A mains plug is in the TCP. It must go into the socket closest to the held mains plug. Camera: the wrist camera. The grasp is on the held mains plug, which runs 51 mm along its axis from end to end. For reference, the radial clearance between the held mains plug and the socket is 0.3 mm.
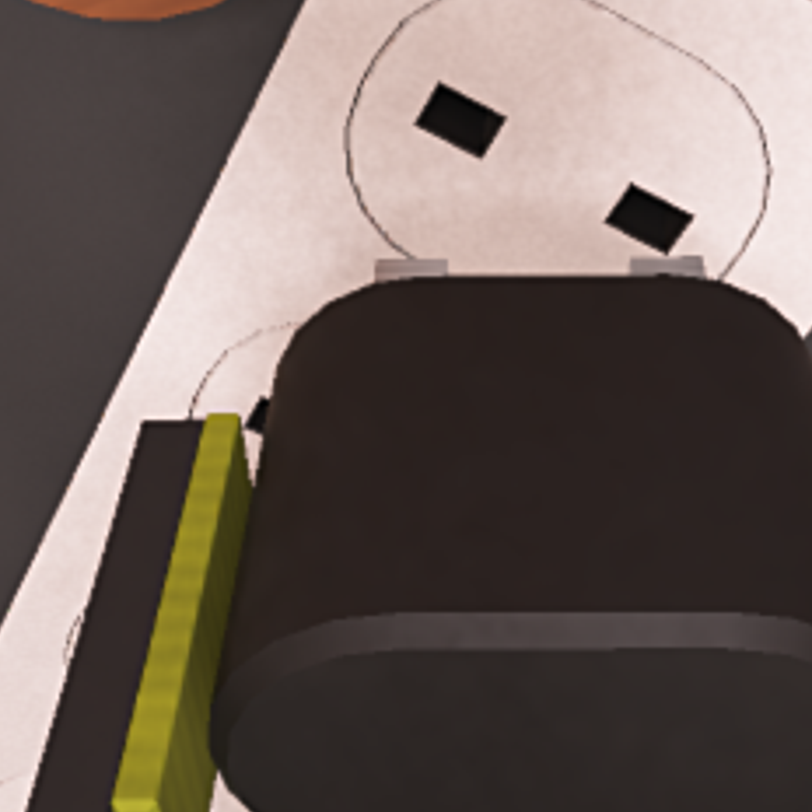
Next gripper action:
Swing the mains plug's tail end 4 degrees left and 4 degrees towards the camera, pivoting on its tip. Twist it 29 degrees clockwise, as seen from its tail end. Move the mains plug 1.1 mm right and 1.1 mm away from the camera. Then guide it straight in.
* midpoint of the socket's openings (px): (556, 171)
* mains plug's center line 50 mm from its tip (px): (558, 756)
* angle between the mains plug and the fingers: 0 degrees
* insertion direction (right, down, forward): [0.07, -0.56, 0.83]
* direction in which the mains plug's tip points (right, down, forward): [0.01, -0.61, 0.79]
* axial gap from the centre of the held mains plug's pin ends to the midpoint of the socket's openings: 21.8 mm
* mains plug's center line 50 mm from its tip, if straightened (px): (506, 716)
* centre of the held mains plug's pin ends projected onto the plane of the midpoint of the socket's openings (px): (546, 160)
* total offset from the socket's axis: 1.5 mm
